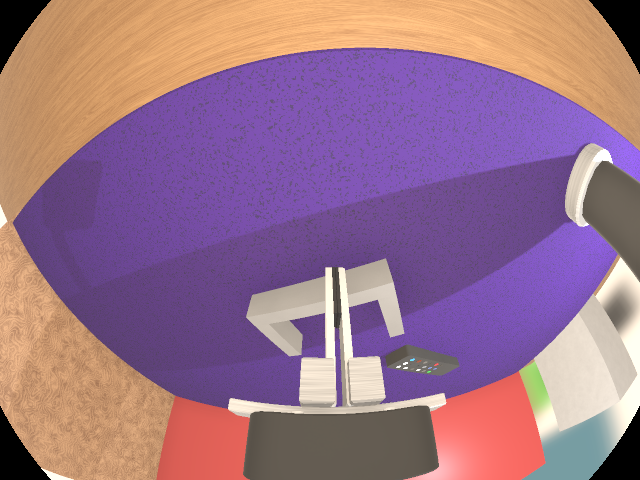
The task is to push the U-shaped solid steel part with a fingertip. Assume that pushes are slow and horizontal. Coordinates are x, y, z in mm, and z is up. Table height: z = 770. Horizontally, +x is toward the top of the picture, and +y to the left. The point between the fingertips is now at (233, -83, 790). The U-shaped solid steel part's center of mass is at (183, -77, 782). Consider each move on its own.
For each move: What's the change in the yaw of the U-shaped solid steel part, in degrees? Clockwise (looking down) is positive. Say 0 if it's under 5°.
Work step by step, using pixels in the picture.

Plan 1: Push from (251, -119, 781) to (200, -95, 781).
Center of mass: (325, 310)
Path: (389, 246) to (347, 296)
Looking along the push, its line passes 9 mm left of the center of mass.
Pushing on the left turns it clockwise.
Answer: 18

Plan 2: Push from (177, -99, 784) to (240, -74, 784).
Center of mass: (325, 310)
Path: (350, 315) to (321, 261)
Looking along the push, its line passes 18 mm right of the center of mass.
Pushing on the right turns it counterclockwise.
Answer: -23

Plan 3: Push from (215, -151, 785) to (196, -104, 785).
Center of mass: (325, 310)
Path: (419, 285) to (358, 303)
Looking along the push, its line passes 2 mm right of the center of mass.
That leaves almost no lever to turn it.
Answer: 0

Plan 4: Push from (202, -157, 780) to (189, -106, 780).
Center of mass: (325, 310)
Path: (419, 291) to (359, 303)
Looking along the push, its line passes 1 mm left of the center of mass.
That leaves almost no lever to turn it.
Answer: 0

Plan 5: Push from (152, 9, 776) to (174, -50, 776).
Center of mass: (325, 310)
Path: (239, 319) to (294, 310)
The line of the push goes through the center of mass.
That leaves almost no lever to turn it.
Answer: 0

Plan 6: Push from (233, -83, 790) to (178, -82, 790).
Center of mass: (325, 310)
Path: (334, 276) to (330, 321)
Looking along the push, its line passes 5 mm left of the center of mass.
Pushing on the left turns it clockwise.
Answer: 17

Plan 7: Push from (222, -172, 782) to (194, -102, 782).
Center of mass: (325, 310)
Path: (442, 275) to (355, 302)
The line of the push goes through the center of mass.
That leaves almost no lever to turn it.
Answer: 0

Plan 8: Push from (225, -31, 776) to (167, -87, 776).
Center of mass: (325, 310)
Path: (264, 269) to (335, 314)
Looking along the push, its line passes 5 mm right of the center of mass.
Pushing on the right turns it counterclockwise.
Answer: -17
